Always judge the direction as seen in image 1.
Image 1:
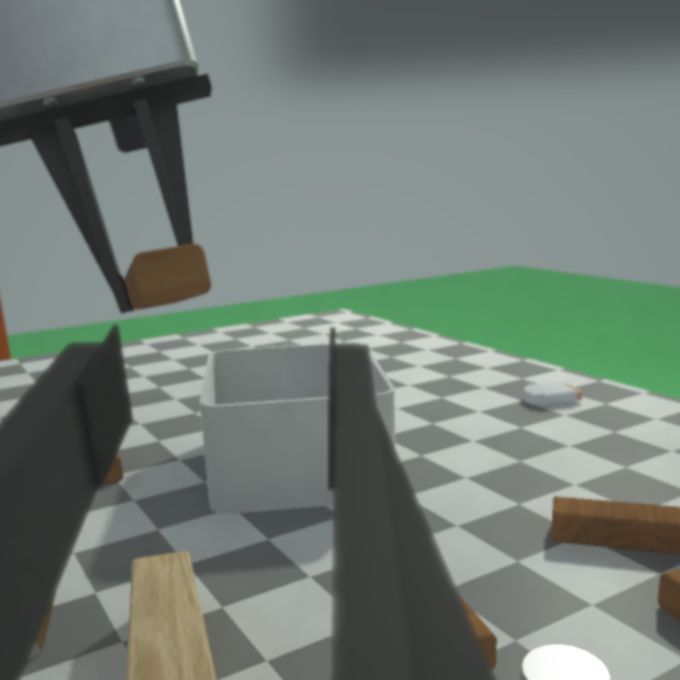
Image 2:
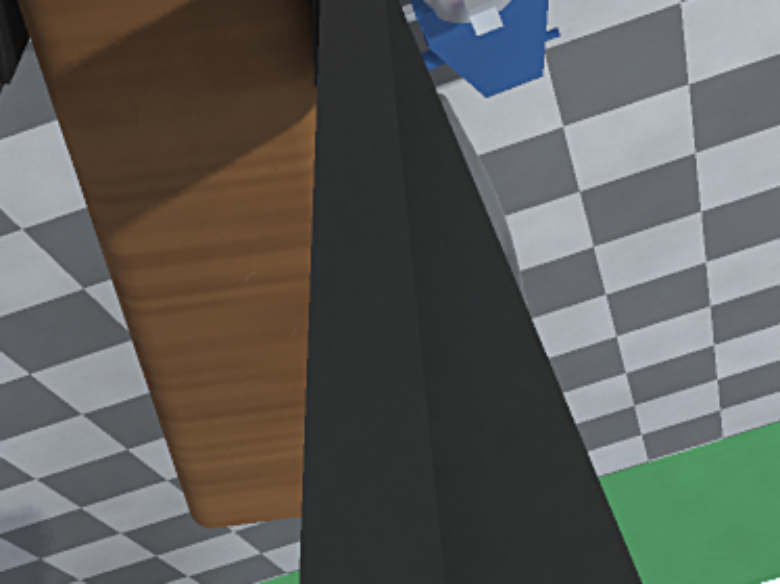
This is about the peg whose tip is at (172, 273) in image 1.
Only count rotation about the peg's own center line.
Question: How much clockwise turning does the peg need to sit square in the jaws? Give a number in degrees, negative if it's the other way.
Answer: -5.0
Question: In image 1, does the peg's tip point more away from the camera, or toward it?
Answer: Toward
